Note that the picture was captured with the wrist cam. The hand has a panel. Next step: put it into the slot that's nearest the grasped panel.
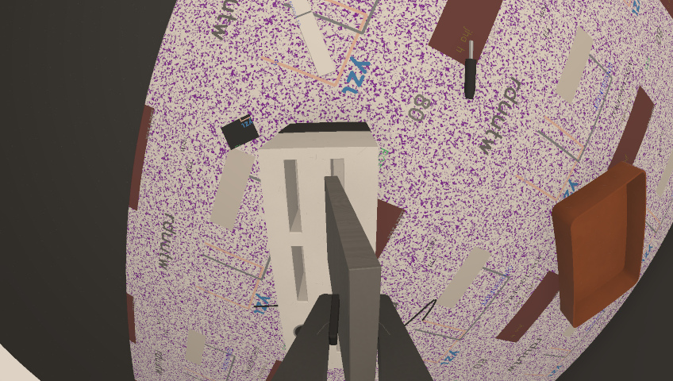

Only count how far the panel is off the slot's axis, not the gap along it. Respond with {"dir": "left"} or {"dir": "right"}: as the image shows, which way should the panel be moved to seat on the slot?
{"dir": "right"}
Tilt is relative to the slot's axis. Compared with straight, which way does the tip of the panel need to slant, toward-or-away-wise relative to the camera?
Toward the camera
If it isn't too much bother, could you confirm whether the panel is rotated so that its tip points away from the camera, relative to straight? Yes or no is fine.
Yes
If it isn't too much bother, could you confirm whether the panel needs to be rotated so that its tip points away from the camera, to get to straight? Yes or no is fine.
No
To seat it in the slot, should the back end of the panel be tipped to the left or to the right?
left
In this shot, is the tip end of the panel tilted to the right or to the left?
It's tilted to the left.
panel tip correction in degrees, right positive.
6
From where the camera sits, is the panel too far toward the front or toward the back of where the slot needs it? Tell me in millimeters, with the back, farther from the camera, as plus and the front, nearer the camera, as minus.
+2.6 mm
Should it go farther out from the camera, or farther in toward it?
Farther in toward the camera, 2.6 mm.
